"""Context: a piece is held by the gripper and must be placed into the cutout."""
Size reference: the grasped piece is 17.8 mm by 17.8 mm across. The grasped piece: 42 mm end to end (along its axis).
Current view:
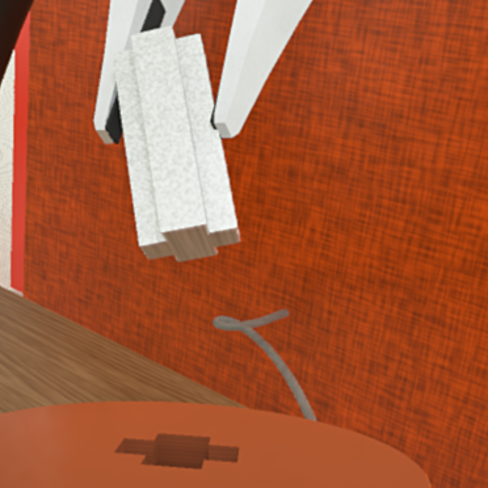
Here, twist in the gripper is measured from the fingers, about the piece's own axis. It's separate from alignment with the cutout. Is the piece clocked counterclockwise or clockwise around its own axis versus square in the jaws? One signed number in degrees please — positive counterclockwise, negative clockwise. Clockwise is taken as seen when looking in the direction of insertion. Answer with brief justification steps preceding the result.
Across its tip, its midline runs from [144, 254] to [239, 236]
Square in the fingers, that would run from [148, 257] to [236, 232]
So it's rolled about 15° counterclockwise
Final answer: +15
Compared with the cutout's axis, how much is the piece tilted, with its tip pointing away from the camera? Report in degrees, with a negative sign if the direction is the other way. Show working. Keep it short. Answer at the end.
If it were straight, the piece would be seen about 89° from end-on
It's seen about 109° from end-on
Its rear end leans 109 - 89 = 20° away from the camera, so its tip points toward the camera
Final answer: -20
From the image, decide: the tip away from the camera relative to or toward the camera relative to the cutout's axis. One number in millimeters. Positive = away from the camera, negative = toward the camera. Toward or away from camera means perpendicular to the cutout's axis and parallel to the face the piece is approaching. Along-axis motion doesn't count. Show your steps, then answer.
Tip at [191, 245], cutout at [178, 449]
Gap along the axis ≈ 31.3 mm
Pushed straight in, it lands at [185, 416]
Its miss has a component of 33.1 px away from the camera
Scale that way ≈ 1.46 px/mm
Offset = 33.1 / 1.46 = 22.7 mm
Final answer: +22.7
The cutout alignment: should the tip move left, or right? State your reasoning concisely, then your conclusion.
Tip at [191, 245], cutout at [178, 449]
Gap along the axis ≈ 31.3 mm
Pushed straight in, it lands at [185, 416]
Its miss has a component of 6.7 px right
Scale that way ≈ 5.95 px/mm
Offset = 6.7 / 5.95 = 1.1 mm
Final answer: left
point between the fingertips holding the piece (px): [161, 133]
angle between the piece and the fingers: 25°
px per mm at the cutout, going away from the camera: 1.7
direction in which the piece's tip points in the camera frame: [0.13, 0.92, -0.37]
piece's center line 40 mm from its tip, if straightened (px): [197, 29]
